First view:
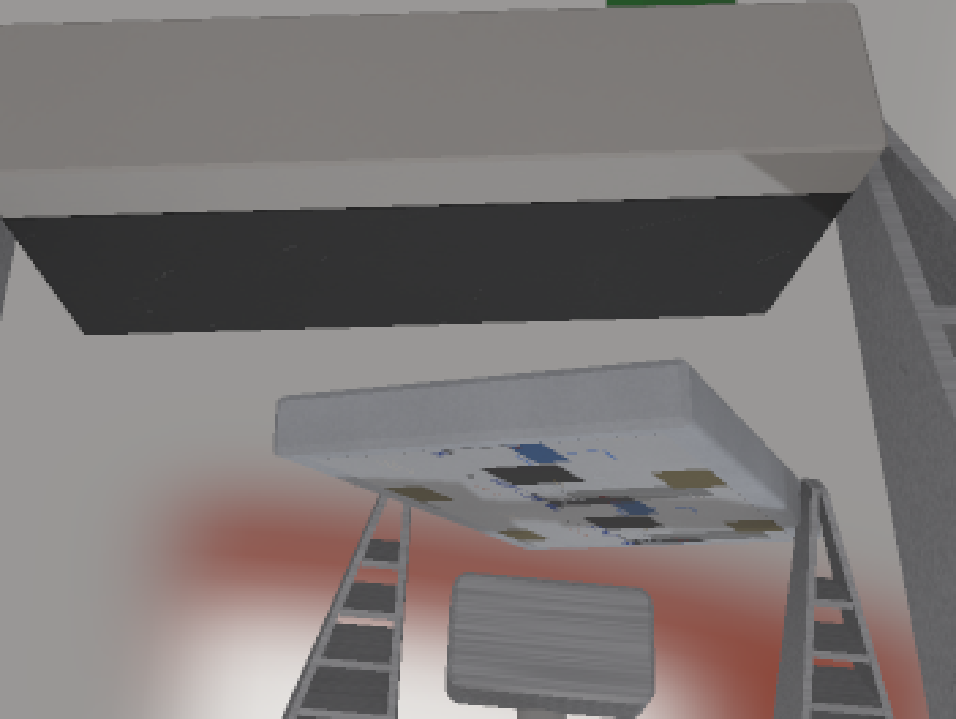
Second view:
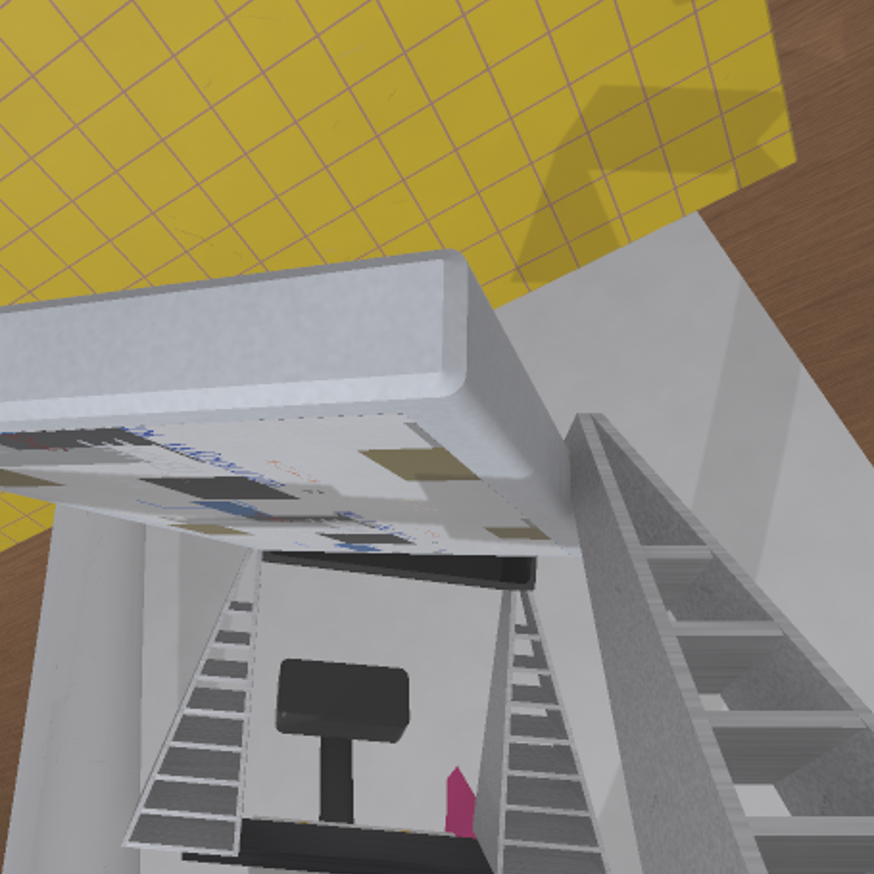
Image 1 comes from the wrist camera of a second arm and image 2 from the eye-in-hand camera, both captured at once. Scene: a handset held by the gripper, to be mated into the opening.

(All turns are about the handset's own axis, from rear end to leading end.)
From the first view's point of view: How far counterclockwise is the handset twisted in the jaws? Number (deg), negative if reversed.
4
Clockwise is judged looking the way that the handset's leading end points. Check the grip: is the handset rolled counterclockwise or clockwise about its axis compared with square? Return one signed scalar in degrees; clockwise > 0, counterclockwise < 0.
4
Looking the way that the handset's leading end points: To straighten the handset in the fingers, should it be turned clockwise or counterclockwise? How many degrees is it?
4° counterclockwise
